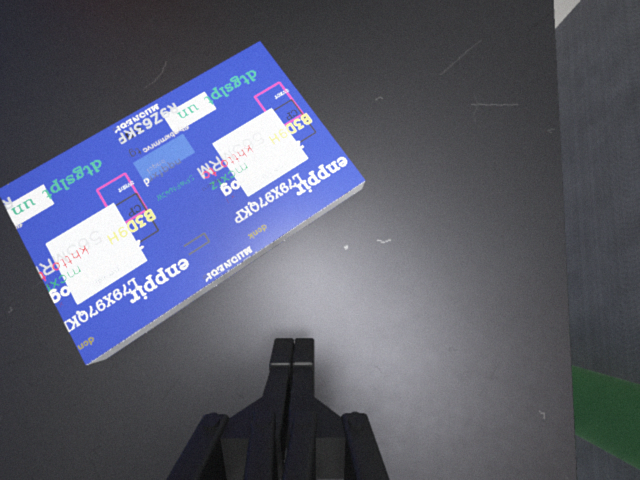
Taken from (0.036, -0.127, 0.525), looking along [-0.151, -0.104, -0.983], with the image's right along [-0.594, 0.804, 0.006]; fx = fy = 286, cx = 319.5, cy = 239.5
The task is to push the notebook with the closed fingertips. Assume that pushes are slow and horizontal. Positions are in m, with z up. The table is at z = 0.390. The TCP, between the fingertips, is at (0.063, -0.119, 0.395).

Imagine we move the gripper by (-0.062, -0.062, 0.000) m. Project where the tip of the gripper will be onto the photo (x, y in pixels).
(270, 168)

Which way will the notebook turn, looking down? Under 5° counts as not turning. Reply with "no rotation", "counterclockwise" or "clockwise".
counterclockwise

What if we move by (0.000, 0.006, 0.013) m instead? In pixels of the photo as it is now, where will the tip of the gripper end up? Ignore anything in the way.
(305, 374)
